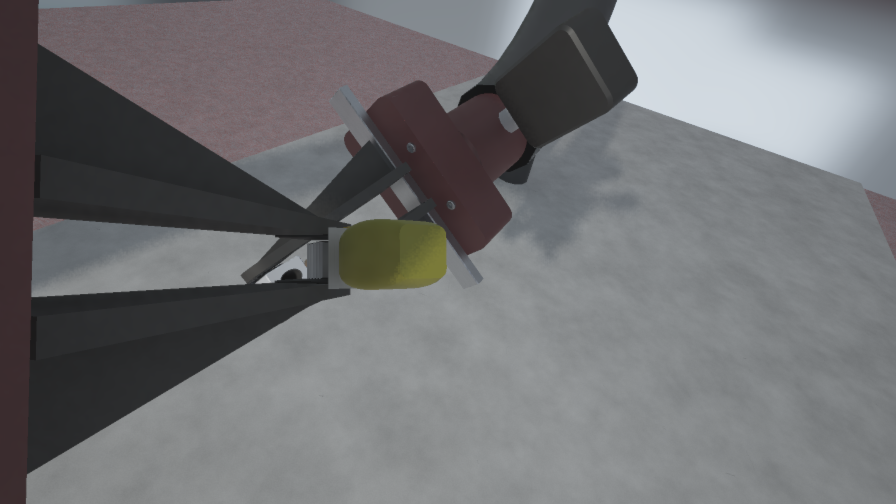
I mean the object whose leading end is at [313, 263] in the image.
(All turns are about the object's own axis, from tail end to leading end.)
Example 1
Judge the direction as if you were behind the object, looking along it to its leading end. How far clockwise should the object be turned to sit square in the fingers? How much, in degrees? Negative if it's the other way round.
0
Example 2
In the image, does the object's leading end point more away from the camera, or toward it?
away
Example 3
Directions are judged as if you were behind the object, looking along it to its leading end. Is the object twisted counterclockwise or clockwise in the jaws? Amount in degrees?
0 degrees
